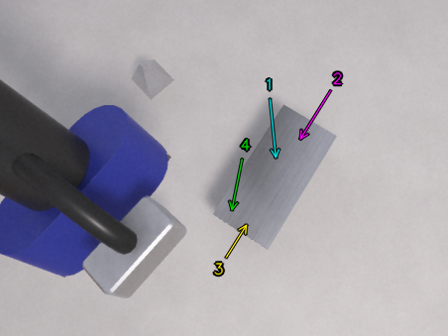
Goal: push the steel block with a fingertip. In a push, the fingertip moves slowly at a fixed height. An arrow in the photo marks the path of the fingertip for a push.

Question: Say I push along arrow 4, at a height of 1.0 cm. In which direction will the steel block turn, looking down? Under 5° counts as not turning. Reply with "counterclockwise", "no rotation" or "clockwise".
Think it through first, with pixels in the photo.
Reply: The push goes from [242, 159] to [231, 209].
In the photo, it goes mostly down.
The center of mass is at [275, 178].
The push's line passes left of the center of mass.
Pushing down, left of the center of mass, turns it counterclockwise.
Answer: counterclockwise
